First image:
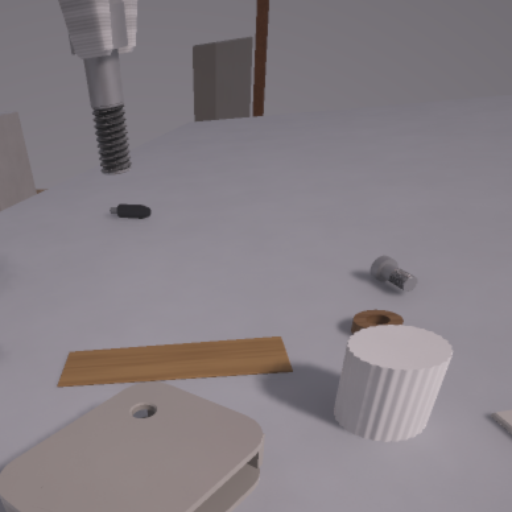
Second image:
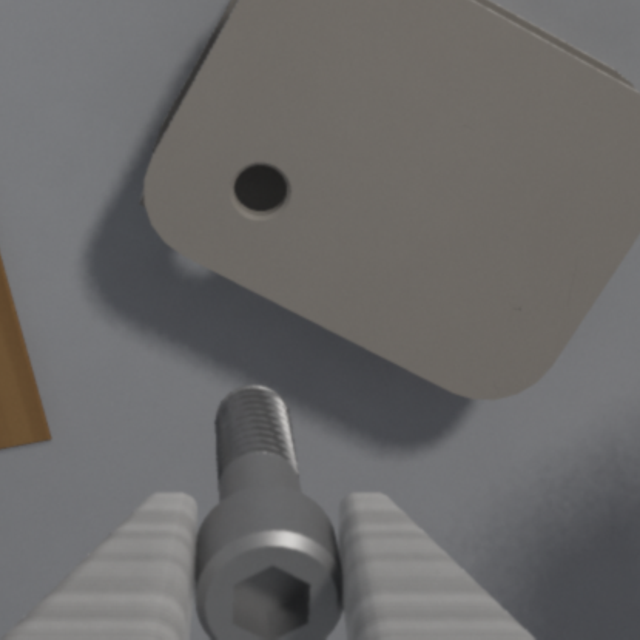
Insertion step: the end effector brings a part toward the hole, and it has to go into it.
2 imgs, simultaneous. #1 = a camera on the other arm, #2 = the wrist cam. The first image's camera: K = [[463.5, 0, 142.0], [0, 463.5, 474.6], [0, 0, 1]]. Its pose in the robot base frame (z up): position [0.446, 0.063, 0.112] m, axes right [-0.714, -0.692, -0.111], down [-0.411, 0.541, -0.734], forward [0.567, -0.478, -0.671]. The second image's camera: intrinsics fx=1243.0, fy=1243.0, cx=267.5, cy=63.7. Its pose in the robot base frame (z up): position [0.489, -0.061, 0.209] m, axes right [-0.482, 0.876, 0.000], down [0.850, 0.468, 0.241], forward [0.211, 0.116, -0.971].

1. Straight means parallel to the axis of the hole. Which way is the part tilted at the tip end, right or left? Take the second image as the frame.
Left
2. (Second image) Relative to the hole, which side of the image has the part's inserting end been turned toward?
Left
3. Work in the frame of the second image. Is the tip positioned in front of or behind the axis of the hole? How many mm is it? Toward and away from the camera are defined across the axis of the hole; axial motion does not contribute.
in front, 1.2 mm
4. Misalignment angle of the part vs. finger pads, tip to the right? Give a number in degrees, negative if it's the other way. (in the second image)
-3.7
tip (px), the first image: (116, 170)
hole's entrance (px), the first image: (143, 410)
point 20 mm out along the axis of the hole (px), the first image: (136, 359)
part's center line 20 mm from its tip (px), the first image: (102, 65)
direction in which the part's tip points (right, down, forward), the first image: [0.12, 0.69, 0.72]
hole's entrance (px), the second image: (260, 191)
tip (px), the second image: (252, 417)
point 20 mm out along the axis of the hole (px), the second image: (259, 238)
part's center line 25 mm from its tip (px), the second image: (267, 566)
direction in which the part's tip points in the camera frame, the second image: [-0.06, -0.23, 0.97]
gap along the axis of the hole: 72.6 mm
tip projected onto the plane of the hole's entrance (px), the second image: (257, 185)
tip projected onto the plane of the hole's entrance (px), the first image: (146, 409)
